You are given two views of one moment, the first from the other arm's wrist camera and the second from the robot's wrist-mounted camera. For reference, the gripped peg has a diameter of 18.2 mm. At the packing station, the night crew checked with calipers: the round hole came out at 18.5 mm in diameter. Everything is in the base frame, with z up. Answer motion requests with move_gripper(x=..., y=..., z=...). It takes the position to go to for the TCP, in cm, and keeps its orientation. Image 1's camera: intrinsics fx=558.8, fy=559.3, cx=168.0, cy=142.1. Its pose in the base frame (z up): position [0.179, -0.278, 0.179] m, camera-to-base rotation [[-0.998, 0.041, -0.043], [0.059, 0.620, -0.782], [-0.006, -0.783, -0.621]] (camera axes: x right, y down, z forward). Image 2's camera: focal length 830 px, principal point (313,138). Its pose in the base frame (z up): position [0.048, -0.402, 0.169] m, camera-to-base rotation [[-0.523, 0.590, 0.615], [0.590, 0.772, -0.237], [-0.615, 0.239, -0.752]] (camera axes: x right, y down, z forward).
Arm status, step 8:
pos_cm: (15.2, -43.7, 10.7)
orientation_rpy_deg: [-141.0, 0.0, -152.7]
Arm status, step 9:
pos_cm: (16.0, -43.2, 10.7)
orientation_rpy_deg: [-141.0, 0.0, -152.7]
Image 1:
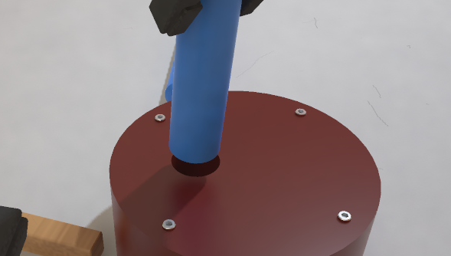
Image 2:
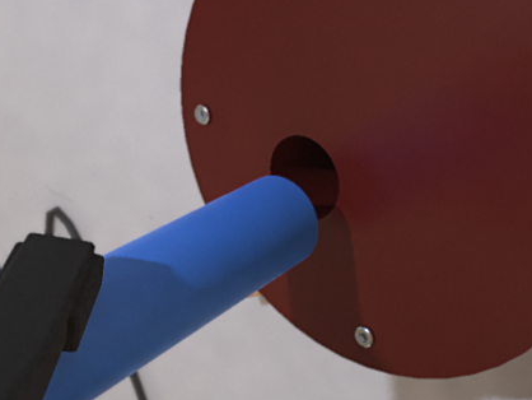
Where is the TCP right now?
(16.0, -43.2, 10.7)
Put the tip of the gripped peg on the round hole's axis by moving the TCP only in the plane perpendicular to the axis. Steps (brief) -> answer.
Now at (16.0, -43.2, 10.7)
Move by (-0.1, -0.5, 0.0)
x: 16.0 - 0.1 = 15.9
y: -43.2 - 0.5 = -43.7
z: 10.7 + 0.0 = 10.7
Answer: move_gripper(x=15.9, y=-43.7, z=10.7)
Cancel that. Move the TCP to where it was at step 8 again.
move_gripper(x=15.2, y=-43.7, z=10.7)
